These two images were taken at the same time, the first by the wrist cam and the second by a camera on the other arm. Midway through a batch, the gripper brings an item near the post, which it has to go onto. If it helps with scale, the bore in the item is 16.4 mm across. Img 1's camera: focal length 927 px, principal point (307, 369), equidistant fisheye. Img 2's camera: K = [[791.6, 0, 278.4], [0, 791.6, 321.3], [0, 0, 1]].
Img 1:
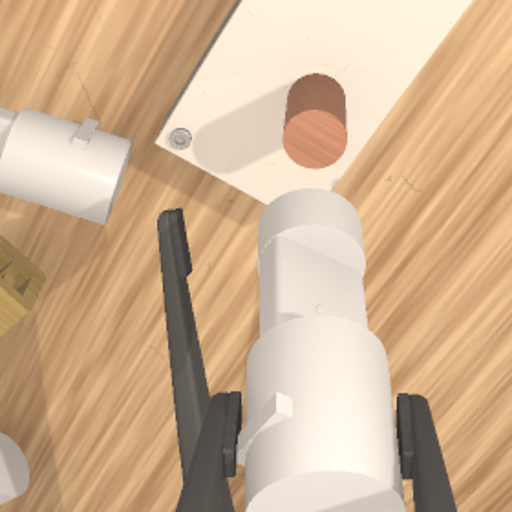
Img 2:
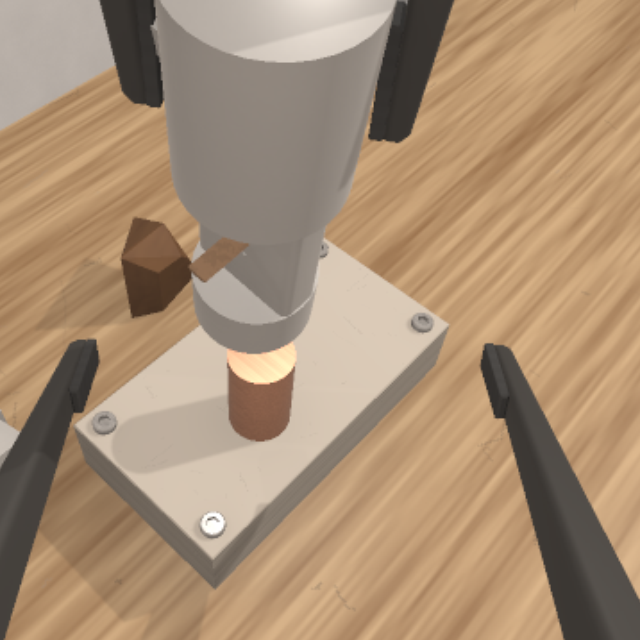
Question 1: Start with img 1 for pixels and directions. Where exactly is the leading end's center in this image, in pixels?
(309, 229)
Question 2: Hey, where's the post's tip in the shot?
(314, 139)
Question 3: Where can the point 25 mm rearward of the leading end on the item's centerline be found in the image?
(313, 309)
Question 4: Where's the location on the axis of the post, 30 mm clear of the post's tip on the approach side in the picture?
(312, 196)
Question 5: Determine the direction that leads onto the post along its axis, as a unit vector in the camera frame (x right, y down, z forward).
[0.02, -0.61, 0.80]
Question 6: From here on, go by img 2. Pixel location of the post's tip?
(261, 354)
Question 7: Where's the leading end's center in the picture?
(253, 300)
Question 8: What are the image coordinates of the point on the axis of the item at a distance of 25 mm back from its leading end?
(258, 226)
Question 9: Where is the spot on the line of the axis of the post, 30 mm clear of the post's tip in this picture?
(265, 266)
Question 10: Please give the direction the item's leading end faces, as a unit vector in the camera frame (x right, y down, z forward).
[-0.06, 0.44, 0.89]
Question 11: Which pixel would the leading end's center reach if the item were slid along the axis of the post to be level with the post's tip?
(251, 384)
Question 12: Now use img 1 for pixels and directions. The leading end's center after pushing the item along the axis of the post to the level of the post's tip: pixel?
(312, 170)
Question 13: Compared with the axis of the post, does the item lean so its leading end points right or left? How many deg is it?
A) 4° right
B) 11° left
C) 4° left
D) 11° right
C
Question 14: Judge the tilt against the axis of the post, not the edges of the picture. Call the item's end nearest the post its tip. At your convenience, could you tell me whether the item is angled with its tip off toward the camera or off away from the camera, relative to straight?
Toward
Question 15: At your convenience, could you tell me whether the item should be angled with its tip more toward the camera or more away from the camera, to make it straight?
Away
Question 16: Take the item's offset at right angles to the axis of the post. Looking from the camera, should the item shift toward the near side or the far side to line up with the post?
Near side
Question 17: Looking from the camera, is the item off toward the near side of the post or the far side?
Far side
